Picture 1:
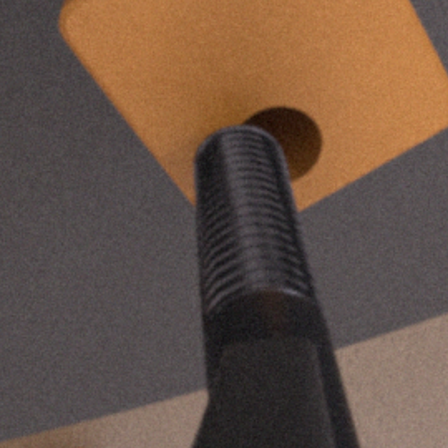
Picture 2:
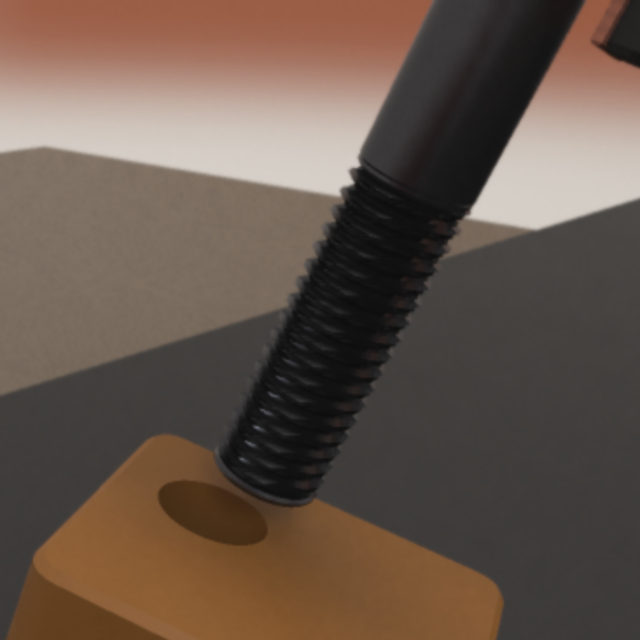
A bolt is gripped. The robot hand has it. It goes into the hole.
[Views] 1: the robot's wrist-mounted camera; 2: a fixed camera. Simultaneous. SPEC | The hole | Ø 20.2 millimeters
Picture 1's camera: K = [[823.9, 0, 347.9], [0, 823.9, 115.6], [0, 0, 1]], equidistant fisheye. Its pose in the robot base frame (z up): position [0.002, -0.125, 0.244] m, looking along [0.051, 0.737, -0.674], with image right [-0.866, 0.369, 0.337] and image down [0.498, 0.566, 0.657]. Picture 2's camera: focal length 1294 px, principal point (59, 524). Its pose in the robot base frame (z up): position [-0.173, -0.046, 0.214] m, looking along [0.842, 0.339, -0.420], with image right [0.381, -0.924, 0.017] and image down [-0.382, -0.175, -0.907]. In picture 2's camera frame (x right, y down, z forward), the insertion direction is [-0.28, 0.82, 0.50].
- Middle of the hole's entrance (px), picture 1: (277, 147)
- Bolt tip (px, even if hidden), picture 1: (239, 164)
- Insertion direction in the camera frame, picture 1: [-0.22, -0.47, 0.85]
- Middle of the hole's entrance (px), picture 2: (213, 511)
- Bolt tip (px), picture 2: (262, 476)
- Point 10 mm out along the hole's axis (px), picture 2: (232, 463)
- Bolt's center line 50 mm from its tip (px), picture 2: (396, 217)
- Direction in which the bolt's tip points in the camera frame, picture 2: [-0.34, 0.79, 0.51]
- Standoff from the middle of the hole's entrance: 6.4 mm
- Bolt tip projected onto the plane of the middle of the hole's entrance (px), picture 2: (249, 506)
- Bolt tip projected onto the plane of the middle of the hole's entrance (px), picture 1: (235, 148)

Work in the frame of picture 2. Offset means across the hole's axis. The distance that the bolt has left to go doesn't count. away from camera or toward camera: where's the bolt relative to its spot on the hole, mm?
away from camera, 7.3 mm

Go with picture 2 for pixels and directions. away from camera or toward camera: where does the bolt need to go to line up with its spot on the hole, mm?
toward camera, 7.3 mm

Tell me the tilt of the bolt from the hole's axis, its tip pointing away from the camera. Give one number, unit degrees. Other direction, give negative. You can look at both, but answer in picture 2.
0
